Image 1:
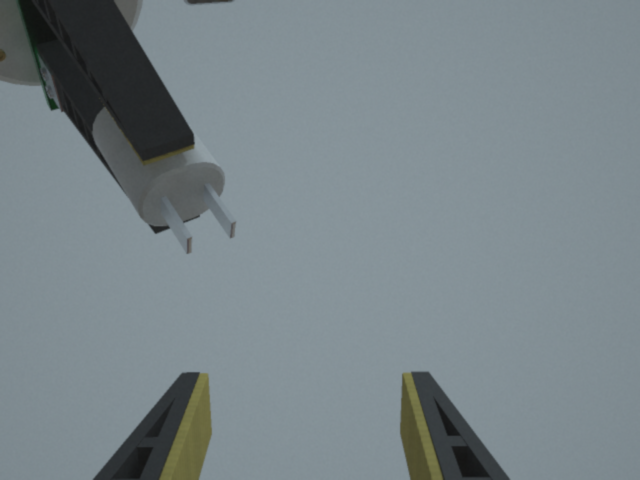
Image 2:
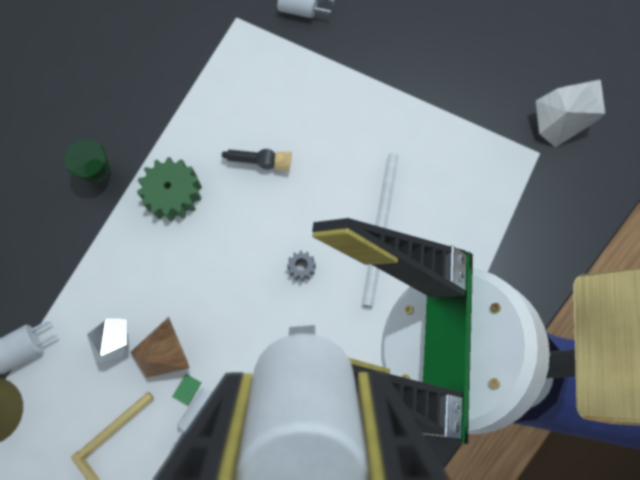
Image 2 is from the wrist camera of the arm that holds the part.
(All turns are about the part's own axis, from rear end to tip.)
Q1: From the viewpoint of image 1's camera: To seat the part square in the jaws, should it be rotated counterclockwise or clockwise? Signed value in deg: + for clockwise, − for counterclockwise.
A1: -4
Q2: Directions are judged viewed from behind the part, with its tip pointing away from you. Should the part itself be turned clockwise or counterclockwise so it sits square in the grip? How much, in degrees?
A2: 4° clockwise
